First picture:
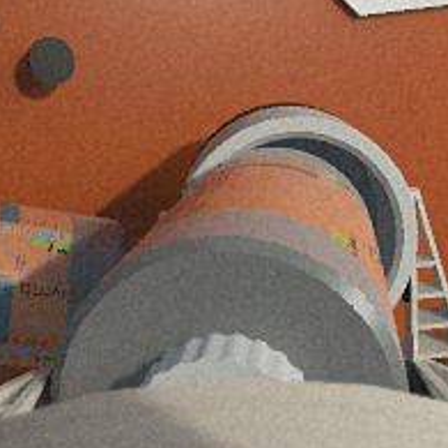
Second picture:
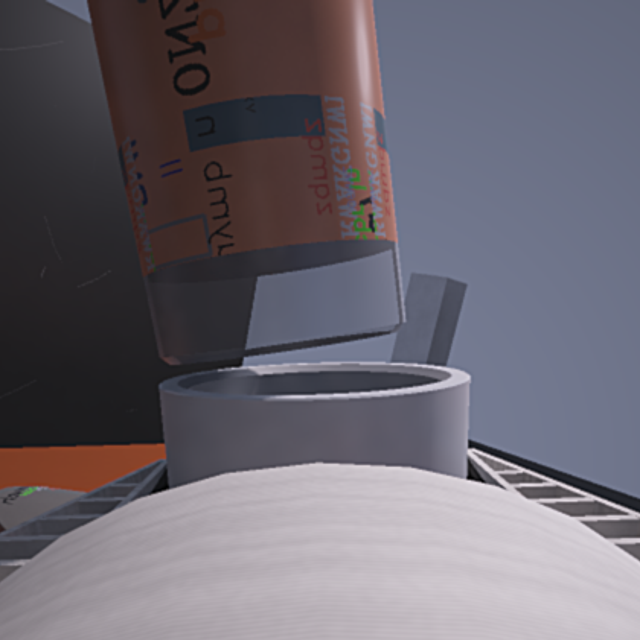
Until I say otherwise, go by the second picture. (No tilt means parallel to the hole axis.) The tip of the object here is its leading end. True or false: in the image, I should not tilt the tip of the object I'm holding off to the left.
False
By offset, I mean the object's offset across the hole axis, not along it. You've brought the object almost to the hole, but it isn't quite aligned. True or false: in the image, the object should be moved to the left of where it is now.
False
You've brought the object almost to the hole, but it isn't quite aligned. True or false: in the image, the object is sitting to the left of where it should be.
True
